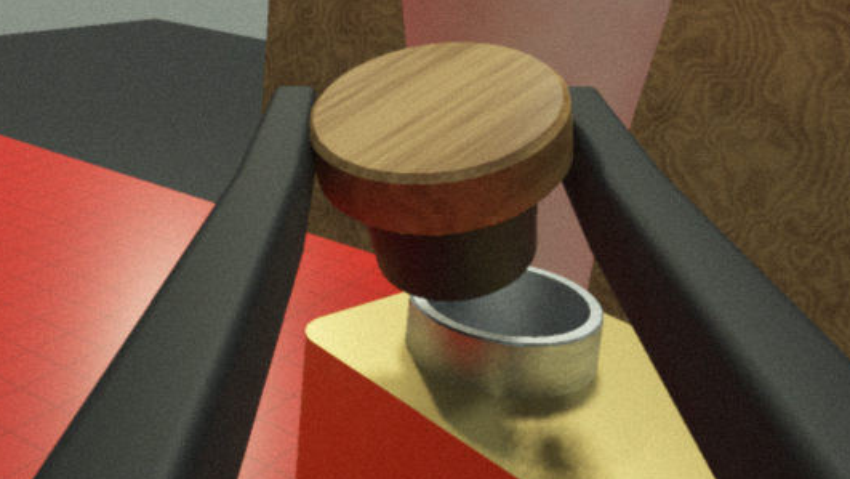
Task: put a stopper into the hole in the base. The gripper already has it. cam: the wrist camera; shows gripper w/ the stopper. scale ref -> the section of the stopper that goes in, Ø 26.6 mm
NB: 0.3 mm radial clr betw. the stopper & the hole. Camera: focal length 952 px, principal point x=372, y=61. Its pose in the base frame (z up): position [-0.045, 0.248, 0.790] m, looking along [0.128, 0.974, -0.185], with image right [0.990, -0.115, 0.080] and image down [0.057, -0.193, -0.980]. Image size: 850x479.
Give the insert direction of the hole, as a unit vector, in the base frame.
[0.00, 0.00, -1.00]
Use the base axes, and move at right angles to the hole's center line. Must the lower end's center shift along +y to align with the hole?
Yes
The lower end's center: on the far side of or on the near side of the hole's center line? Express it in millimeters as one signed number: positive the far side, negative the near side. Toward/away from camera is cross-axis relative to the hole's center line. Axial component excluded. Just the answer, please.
-7.8
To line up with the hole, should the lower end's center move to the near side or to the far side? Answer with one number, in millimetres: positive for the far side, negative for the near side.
+7.8
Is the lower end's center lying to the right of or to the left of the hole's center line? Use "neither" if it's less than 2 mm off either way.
Left
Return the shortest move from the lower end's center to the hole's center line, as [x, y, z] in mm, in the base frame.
[10.4, 5.2, 0.0]
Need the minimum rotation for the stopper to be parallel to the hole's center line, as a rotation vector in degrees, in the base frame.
[-15, 15, 0]
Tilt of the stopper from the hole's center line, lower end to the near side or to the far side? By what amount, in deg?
19° to the far side
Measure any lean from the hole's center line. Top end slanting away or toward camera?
toward
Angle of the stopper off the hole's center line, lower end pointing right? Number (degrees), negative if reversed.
+10
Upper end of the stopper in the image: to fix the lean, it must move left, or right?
right
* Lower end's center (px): x=455, y=245
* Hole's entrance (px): x=505, y=297
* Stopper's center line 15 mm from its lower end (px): x=444, y=164
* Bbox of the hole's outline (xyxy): [422, 264, 590, 337]
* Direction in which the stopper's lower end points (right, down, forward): [0.15, 0.88, 0.46]
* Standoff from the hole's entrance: 10.7 mm
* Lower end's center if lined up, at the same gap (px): x=512, y=235
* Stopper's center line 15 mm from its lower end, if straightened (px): x=465, y=151
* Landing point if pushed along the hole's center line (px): x=449, y=310
